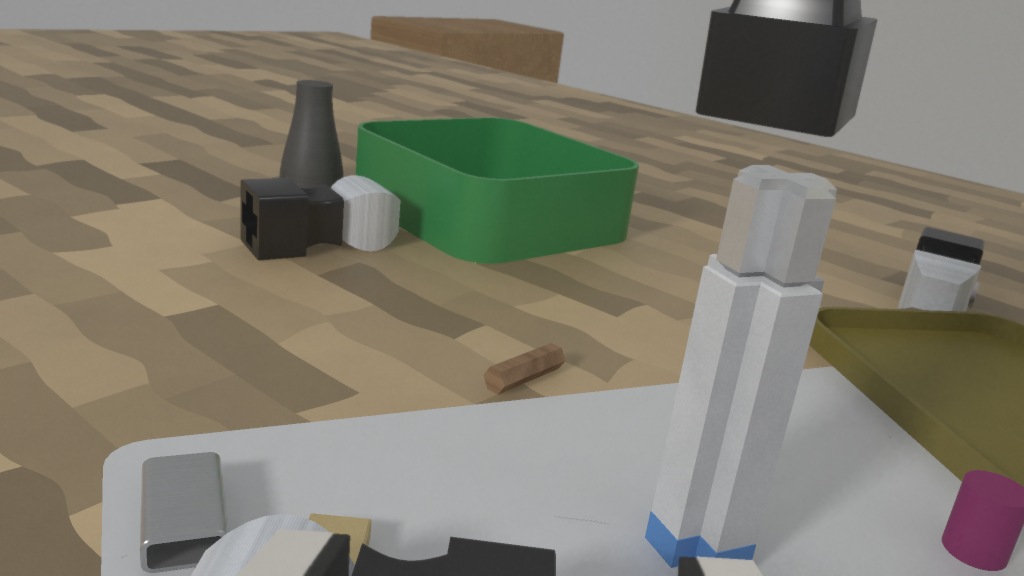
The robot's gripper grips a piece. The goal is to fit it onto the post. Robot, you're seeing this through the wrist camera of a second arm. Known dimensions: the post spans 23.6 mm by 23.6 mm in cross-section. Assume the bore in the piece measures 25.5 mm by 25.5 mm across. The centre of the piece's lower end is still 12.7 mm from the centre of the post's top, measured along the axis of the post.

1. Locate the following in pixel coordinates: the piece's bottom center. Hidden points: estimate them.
(776, 114)

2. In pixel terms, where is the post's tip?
(787, 175)

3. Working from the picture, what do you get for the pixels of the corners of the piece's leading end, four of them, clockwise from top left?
(692, 113), (731, 94), (856, 115), (832, 138)

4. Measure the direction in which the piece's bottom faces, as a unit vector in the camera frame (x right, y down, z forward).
[-0.07, 0.91, 0.41]

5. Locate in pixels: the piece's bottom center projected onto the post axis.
(800, 122)

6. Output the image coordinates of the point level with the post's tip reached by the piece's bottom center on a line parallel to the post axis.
(764, 166)

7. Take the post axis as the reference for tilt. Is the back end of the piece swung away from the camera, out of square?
No

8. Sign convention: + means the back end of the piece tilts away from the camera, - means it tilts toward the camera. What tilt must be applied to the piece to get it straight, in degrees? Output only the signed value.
+3.0

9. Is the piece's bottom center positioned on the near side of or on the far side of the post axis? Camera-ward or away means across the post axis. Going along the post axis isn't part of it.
Far side

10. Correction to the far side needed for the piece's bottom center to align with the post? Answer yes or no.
No

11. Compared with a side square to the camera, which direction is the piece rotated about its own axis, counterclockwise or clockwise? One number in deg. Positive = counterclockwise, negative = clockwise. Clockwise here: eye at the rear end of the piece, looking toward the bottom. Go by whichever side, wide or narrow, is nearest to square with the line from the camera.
-11.4
